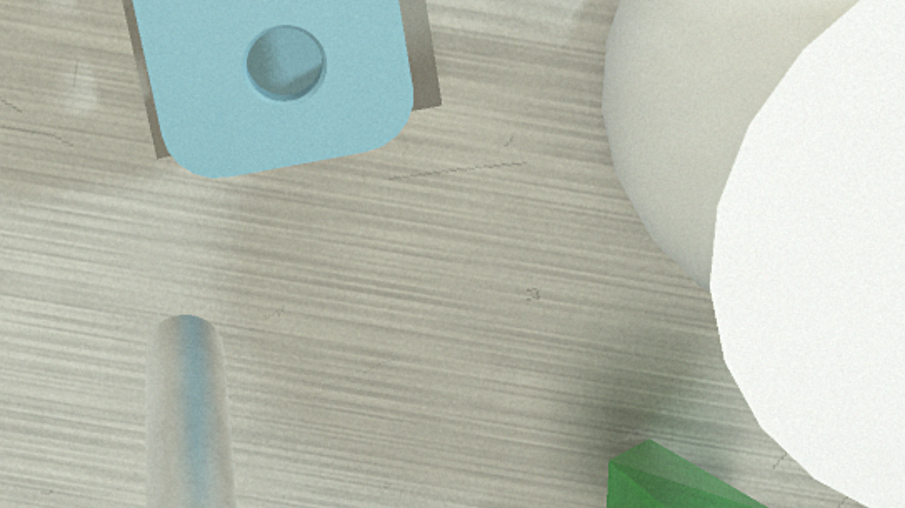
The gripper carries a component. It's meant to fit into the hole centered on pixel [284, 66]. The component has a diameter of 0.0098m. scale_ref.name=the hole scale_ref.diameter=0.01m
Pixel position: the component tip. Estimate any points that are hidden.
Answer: [184, 347]
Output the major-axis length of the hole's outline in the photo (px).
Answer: 76 px
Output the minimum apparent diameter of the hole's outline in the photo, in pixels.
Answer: 72 px
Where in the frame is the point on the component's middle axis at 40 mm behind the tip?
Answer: [190, 493]
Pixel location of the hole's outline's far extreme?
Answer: [283, 102]
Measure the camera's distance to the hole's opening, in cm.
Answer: 26.5 cm
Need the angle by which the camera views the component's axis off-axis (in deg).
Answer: 23.3°
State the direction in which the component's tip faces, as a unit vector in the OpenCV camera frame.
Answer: [0.03, -0.39, 0.92]
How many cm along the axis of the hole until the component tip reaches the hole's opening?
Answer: 2.6 cm
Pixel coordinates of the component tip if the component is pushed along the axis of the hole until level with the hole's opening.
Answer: [190, 268]
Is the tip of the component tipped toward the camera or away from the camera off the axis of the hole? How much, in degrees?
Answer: away, 1.4°
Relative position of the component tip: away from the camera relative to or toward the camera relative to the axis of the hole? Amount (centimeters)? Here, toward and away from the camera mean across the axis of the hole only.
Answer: away, 2.9 cm
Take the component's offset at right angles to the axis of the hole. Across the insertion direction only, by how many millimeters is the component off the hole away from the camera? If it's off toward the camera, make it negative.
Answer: +29 mm
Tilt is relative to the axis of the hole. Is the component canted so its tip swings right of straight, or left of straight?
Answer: Left
